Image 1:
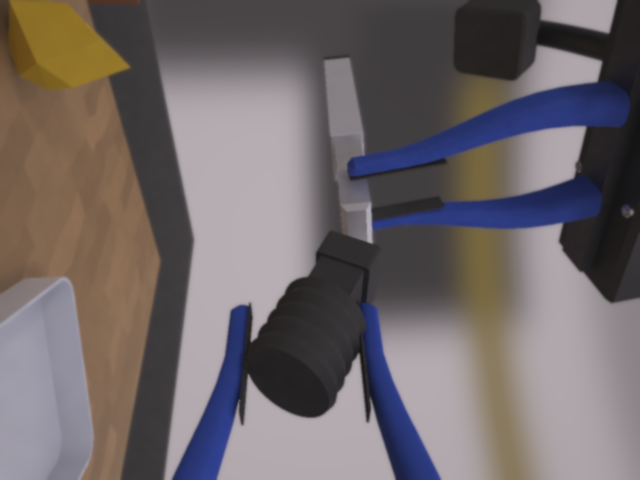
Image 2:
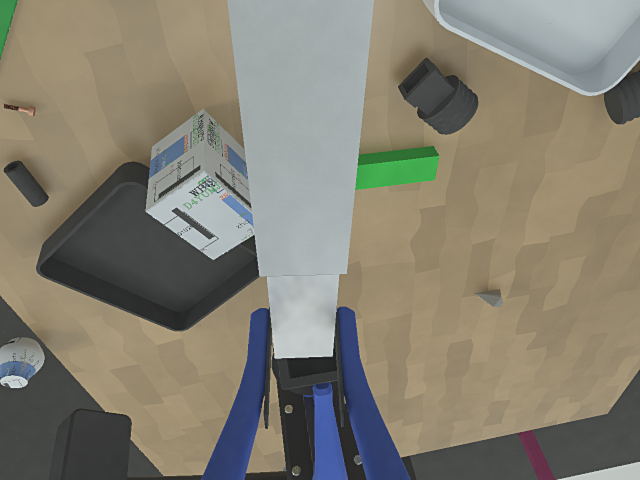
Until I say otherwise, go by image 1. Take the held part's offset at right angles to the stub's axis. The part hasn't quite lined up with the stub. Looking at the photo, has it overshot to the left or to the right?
It has overshot to the left.
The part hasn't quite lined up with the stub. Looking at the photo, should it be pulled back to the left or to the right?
It should be pulled back to the right.
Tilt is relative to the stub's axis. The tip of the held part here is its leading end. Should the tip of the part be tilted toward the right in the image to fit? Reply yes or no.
no
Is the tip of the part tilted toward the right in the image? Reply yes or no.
yes
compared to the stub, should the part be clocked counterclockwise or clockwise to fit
counterclockwise
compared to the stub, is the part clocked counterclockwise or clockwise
clockwise
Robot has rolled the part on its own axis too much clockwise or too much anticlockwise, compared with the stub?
clockwise
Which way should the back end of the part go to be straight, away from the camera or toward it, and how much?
Toward the camera, 2 degrees.
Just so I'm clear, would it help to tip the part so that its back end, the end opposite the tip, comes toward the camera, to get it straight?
Yes
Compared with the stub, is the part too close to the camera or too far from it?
Too far
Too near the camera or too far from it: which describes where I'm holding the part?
Too far from it.
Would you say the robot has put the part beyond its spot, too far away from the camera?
Yes
